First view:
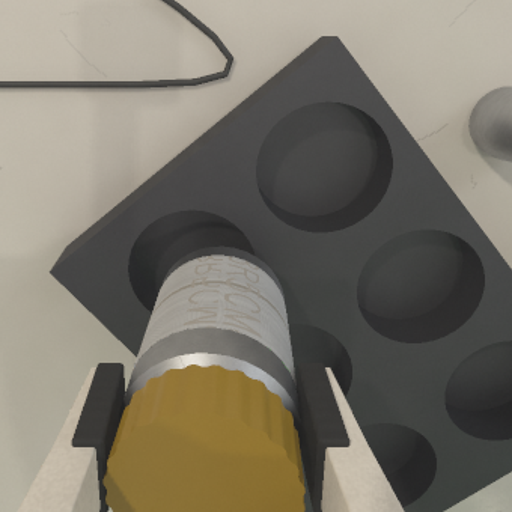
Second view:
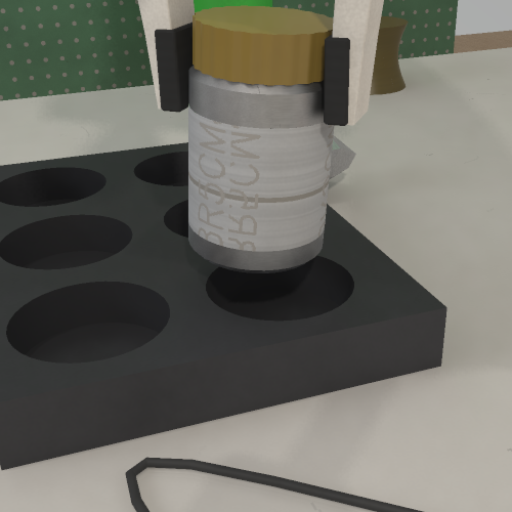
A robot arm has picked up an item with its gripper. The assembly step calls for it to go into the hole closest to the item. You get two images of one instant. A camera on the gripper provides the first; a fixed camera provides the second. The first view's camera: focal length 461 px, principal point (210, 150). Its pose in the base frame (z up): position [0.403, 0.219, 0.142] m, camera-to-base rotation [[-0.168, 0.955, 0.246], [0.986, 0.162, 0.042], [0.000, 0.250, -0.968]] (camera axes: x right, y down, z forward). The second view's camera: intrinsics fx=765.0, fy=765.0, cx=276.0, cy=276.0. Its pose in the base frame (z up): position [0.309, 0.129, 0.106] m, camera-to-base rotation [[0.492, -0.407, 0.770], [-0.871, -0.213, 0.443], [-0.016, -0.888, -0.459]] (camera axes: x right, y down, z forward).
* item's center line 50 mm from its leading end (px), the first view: (209, 430)
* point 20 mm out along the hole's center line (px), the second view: (278, 219)
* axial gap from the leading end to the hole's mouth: 8.3 mm
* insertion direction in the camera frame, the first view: [0.00, -0.25, 0.97]
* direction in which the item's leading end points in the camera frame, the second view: [-0.06, 0.87, 0.48]
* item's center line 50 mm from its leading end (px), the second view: (263, 76)
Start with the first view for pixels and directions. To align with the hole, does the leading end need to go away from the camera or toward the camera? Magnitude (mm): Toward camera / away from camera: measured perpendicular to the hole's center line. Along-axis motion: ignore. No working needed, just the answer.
toward, 5.8 mm
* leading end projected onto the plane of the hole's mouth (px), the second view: (256, 269)
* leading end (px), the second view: (255, 244)
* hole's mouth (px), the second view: (279, 283)
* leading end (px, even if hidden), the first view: (221, 300)
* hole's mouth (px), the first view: (192, 270)
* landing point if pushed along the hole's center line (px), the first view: (221, 286)
